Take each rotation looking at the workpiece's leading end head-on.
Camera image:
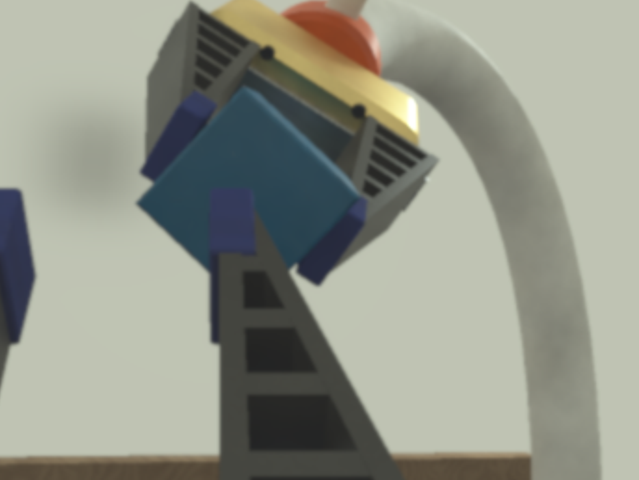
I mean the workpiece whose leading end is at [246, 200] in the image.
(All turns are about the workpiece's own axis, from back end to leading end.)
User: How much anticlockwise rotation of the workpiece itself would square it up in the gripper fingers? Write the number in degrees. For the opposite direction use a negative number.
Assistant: 11

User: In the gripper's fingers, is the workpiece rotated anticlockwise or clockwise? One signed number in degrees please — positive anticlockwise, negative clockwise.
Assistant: -11
